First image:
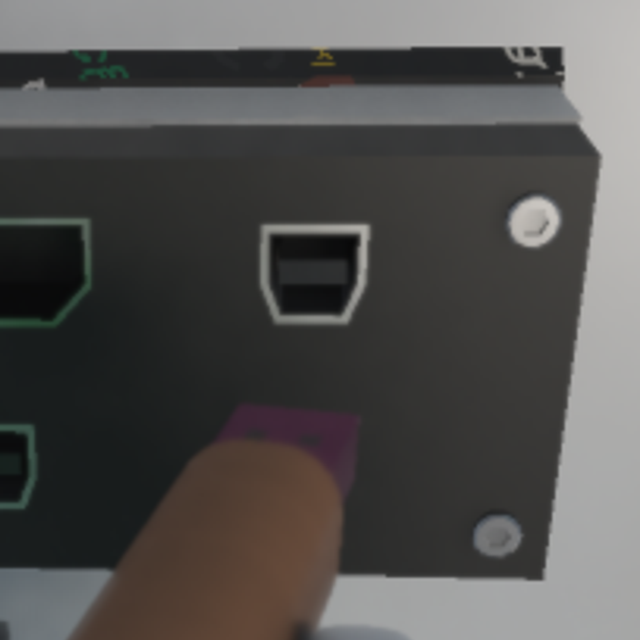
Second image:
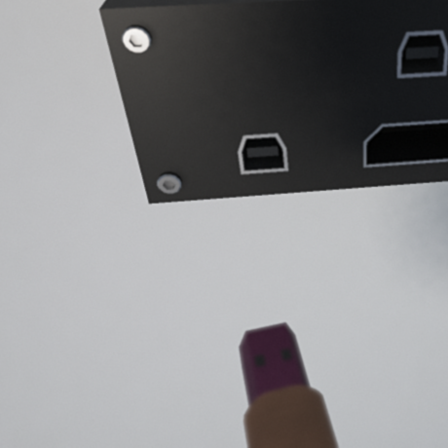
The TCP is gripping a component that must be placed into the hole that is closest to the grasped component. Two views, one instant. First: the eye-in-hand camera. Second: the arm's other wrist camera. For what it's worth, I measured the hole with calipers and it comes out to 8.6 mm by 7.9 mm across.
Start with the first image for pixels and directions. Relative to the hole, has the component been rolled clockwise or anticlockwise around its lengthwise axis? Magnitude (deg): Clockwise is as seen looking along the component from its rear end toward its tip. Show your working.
Across its tip, its midline runs from (239, 454) to (355, 466)
Matched to the hole, that would run from (239, 455) to (355, 465)
So it's rolled about 1° clockwise
Answer: 1° clockwise

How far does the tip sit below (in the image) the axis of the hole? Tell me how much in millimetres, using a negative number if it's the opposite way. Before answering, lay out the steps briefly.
Tip at (296, 460), hole at (313, 274)
Gap along the axis ≈ 49.9 mm
Pushed straight in, it lands at (303, 264)
Its miss has a component of 9.9 px toward the top of the picture
Scale that way ≈ 10.65 px/mm
Offset = 9.9 / 10.65 = 0.9 mm
Answer: -0.9

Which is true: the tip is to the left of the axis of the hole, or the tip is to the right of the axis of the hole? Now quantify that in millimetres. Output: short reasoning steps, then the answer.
Tip at (296, 460), hole at (313, 274)
Gap along the axis ≈ 49.9 mm
Pushed straight in, it lands at (303, 264)
Its miss has a component of 9.7 px to the left
Scale that way ≈ 10.51 px/mm
Offset = 9.7 / 10.51 = 0.9 mm
Answer: 0.9 mm left

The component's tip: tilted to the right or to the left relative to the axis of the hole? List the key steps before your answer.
Tip at (296, 460)
20 mm back along its center line: (230, 585)
If it were straight, that would be at (292, 592)
The difference has a component of 62.3 px to the left
At about 17.63 px/mm, that's 62.3 / 17.63 = 3.5 mm
Its rear end leans asin(3.5 / 20) = 10° that way, so its tip points to the right
Answer: right
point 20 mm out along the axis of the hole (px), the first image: (311, 338)
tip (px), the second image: (267, 342)
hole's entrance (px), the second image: (262, 153)
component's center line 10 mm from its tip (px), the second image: (281, 402)
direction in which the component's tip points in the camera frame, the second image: [-0.29, -0.55, 0.78]
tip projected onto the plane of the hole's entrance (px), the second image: (267, 157)

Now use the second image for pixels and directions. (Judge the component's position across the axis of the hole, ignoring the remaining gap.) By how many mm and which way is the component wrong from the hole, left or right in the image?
1.0 mm right

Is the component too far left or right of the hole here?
right
